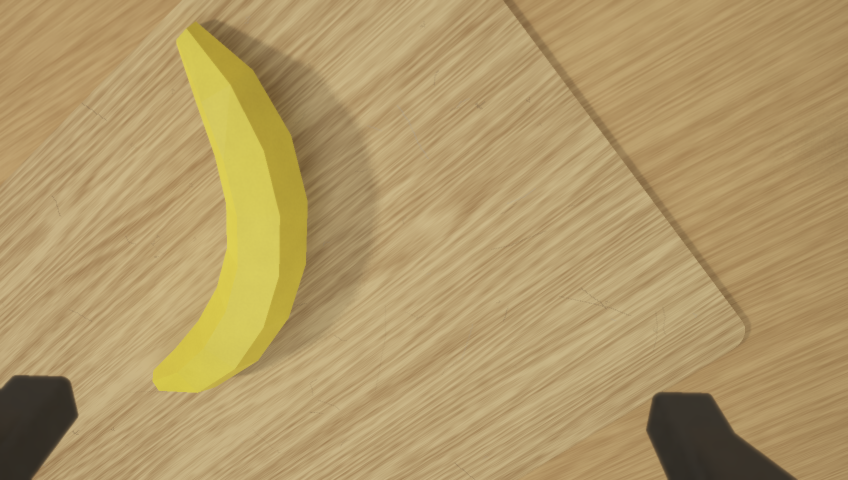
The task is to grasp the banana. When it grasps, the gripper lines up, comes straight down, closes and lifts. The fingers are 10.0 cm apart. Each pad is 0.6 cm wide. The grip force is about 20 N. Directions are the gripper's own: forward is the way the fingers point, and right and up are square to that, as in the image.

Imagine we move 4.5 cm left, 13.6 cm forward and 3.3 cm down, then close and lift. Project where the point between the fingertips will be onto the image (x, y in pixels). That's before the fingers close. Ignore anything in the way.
(280, 246)

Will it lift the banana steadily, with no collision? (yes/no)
yes
